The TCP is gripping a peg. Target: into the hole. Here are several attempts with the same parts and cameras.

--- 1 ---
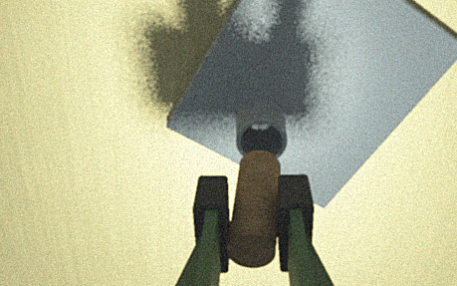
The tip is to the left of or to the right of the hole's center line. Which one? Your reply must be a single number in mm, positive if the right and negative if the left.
-1
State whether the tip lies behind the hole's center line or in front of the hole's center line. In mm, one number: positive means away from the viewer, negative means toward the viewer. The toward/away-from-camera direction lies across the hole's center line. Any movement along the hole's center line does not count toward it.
2
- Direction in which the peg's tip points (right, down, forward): [0.05, -0.70, 0.71]

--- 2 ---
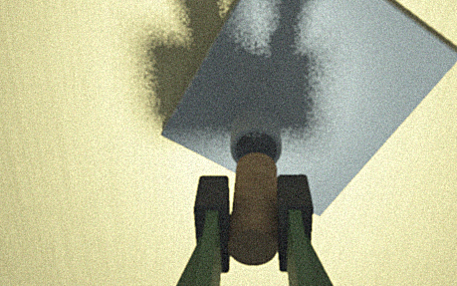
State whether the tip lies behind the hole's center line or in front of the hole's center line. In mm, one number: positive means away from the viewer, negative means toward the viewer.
2
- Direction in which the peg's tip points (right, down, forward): [0.01, -0.64, 0.76]

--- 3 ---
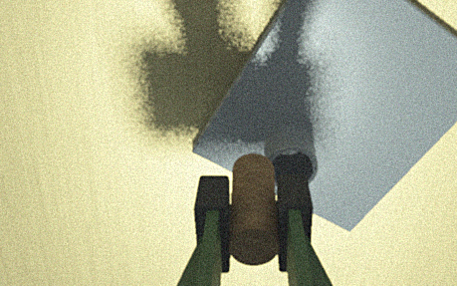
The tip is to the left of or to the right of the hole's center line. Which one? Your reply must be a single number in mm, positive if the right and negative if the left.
-13
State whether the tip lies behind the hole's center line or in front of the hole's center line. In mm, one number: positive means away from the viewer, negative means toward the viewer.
-1
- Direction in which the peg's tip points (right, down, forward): [-0.03, -0.64, 0.77]

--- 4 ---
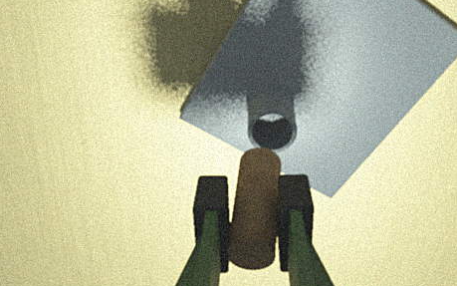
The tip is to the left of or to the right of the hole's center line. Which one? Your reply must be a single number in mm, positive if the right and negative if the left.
-5
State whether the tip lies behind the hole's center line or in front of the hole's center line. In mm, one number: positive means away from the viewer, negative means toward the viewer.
0
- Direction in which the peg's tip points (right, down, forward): [0.06, -0.76, 0.65]

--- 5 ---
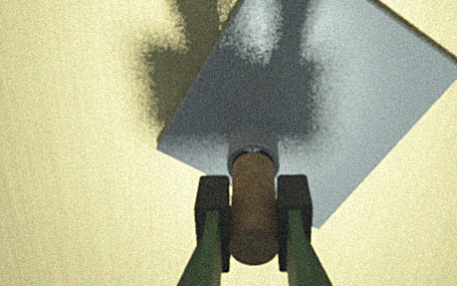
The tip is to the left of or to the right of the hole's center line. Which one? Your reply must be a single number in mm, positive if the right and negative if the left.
0
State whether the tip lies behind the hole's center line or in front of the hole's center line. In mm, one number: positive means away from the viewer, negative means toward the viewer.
0
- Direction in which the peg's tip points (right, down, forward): [-0.03, -0.64, 0.77]

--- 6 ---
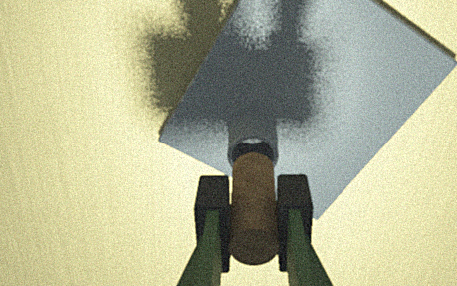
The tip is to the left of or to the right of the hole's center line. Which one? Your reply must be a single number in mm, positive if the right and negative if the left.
0
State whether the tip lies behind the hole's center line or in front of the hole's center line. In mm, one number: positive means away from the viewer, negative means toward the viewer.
0
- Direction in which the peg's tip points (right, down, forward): [-0.03, -0.64, 0.77]

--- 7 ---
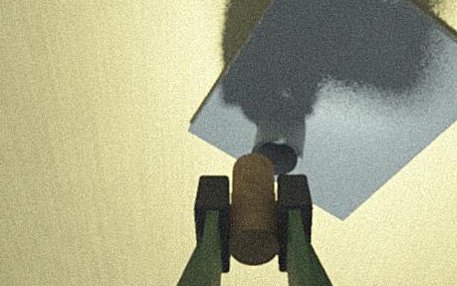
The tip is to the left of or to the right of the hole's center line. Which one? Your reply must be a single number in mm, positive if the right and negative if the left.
-7
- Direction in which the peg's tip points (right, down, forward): [-0.03, -0.64, 0.77]

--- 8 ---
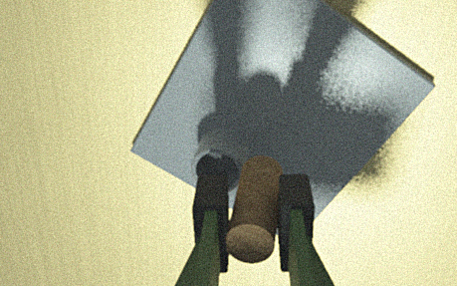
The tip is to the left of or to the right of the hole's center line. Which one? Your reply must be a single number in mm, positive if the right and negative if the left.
15
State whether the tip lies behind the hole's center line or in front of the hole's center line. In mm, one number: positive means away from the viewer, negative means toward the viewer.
-4
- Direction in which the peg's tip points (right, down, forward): [0.08, -0.59, 0.80]
